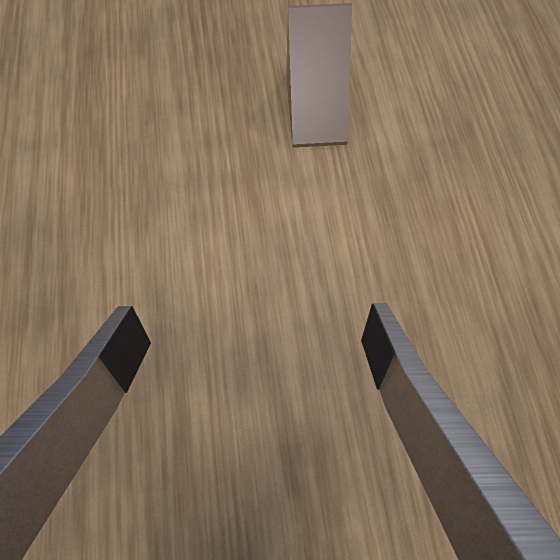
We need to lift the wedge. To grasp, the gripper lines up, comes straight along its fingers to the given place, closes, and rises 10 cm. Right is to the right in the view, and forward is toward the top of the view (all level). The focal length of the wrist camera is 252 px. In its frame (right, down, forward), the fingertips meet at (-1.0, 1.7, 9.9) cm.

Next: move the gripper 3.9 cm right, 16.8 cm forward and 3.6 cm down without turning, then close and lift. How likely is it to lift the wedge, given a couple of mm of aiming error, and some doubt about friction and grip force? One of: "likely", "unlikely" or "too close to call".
likely

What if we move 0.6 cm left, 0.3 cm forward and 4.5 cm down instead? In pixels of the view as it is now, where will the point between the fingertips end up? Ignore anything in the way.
(251, 321)

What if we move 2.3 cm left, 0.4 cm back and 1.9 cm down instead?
(209, 334)

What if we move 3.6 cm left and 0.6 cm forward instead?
(163, 310)

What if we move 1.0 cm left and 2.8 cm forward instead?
(231, 256)
